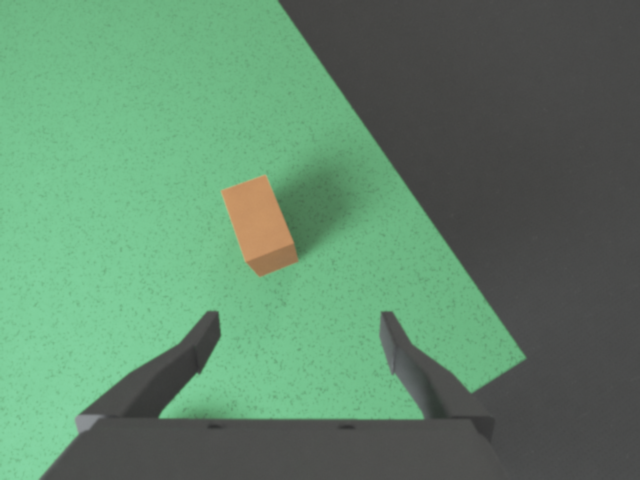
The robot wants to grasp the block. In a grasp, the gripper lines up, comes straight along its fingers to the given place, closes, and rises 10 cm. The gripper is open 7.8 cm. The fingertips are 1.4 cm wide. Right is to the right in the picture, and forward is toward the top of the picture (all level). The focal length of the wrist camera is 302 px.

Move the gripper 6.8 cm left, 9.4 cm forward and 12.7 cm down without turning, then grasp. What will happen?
A finger hits the block on the way in.

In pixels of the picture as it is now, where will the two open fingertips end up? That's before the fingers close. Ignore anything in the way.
(202, 233) and (281, 234)

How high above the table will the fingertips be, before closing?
4.0 cm
